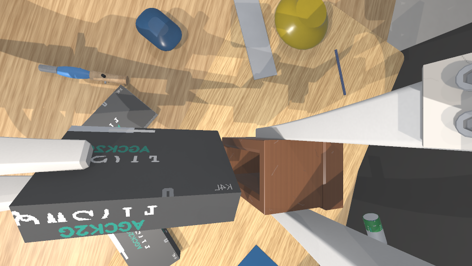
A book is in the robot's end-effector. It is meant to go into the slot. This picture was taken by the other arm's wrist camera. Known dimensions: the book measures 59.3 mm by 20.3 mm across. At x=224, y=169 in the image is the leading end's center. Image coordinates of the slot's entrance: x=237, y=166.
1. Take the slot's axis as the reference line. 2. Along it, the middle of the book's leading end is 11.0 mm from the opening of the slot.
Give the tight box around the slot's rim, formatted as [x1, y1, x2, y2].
[224, 146, 257, 196]

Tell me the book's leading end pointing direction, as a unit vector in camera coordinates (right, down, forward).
[0.95, 0.03, 0.32]

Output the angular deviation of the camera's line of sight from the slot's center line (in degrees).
70°

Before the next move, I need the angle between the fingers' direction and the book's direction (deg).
2°

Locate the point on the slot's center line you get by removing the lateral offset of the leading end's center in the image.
x=221, y=167

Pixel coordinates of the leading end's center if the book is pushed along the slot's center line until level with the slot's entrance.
x=241, y=168

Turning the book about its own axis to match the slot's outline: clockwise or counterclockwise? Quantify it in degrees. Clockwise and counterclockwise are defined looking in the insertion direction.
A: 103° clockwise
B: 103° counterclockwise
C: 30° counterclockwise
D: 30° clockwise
C

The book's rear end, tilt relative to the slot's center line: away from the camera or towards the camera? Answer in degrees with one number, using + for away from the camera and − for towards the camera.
1

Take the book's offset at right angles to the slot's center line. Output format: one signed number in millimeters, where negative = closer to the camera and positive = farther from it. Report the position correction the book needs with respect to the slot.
6.7

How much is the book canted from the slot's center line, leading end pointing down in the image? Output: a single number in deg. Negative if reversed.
2

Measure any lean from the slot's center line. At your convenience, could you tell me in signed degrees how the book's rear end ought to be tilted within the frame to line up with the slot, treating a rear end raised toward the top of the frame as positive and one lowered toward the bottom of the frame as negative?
-2°

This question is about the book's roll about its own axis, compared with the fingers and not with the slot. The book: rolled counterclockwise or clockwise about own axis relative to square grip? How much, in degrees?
counterclockwise, 22°
